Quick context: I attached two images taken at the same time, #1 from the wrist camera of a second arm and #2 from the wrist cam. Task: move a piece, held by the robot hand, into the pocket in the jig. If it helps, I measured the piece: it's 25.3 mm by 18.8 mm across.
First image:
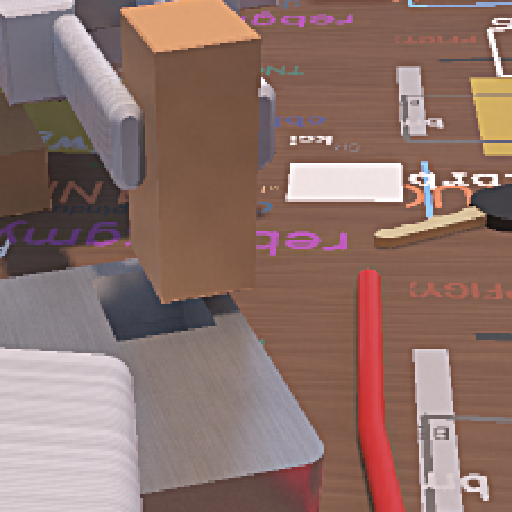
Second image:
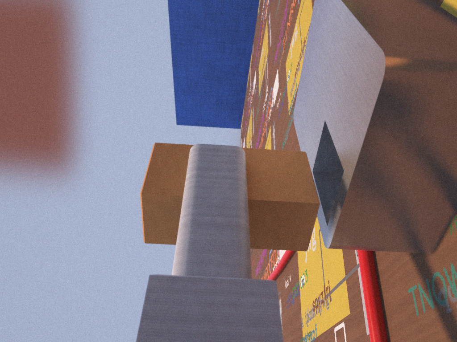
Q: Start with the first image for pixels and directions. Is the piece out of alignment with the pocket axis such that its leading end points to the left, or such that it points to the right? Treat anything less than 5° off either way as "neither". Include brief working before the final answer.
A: Leading end at x=190, y=267
30 mm back along its center line: x=188, y=123
If it were straight, that would be at x=188, y=123
The difference has a component of 0.0 px to the right
At about 5.36 px/mm, that's 0.0 / 5.36 = 0.0 mm
Its back end leans asin(0.0 / 30) = 0° that way
Answer: neither

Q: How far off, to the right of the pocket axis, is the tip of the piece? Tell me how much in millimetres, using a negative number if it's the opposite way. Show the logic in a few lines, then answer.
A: Leading end at x=190, y=267, pocket at x=151, y=301
Gap along the axis ≈ 4.5 mm
Pushed straight in, it lands at x=190, y=287
Its miss has a component of 40.2 px to the right
Scale that way ≈ 4.91 px/mm
Offset = 40.2 / 4.91 = 8.2 mm
Answer: 8.2

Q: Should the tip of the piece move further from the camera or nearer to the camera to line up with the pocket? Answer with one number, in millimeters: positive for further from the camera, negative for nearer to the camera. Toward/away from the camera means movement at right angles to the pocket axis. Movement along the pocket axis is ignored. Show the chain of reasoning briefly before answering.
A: The first image: leading end at x=190, y=267, pocket at x=151, y=301
The second image: leading end at x=307, y=199, pocket at x=326, y=171
Let g be the gap along the axis, d the offset away from the first image's camera, and s the offset to the right in the first image
s ≈ 8.2 mm
In the first image it looks 6.3 mm out along the axis: 0.87 g + 0.49 d - 0.01 s = 6.3
In the second image it looks 9.1 mm across the axis (down is positive): 0.76 d + 0.64 s = 9.1
Solving: g = 4.5 mm, d = 5.1 mm
Answer: -5.1
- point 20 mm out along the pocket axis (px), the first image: x=147, y=209
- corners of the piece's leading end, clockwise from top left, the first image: x=133, y=248, x=215, y=235, x=251, y=288, x=163, y=303
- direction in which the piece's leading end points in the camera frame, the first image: [0.07, 0.77, 0.63]
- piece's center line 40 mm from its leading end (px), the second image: x=177, y=192
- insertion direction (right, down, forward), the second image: [1.00, 0.06, 0.05]
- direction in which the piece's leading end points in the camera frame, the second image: [1.00, 0.06, 0.05]
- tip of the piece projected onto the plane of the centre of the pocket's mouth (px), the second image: x=321, y=200

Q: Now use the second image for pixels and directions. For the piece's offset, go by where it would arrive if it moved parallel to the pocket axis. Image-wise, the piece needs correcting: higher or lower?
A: Higher

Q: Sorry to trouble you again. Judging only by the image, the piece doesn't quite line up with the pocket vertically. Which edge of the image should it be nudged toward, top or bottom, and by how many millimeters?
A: Top, 9.0 mm
